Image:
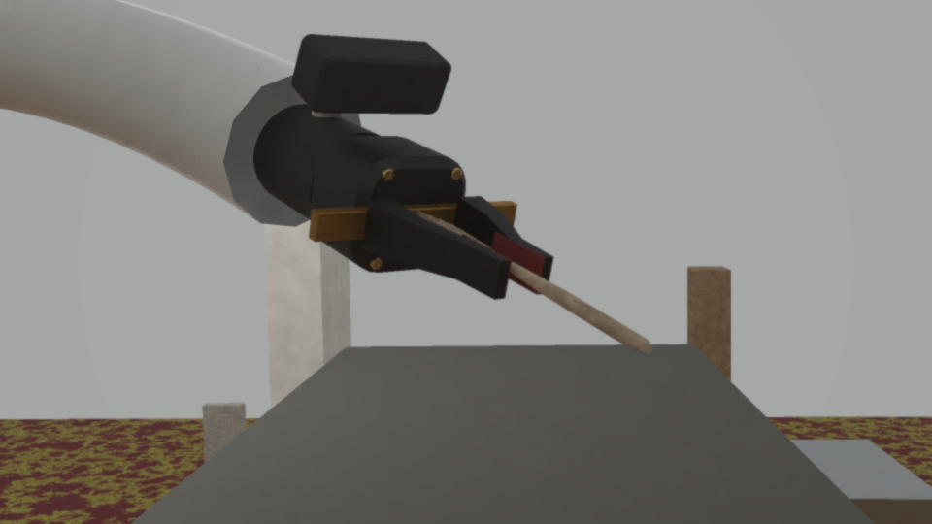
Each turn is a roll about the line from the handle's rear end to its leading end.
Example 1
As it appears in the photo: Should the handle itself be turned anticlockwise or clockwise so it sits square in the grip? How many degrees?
anticlockwise, 20 degrees
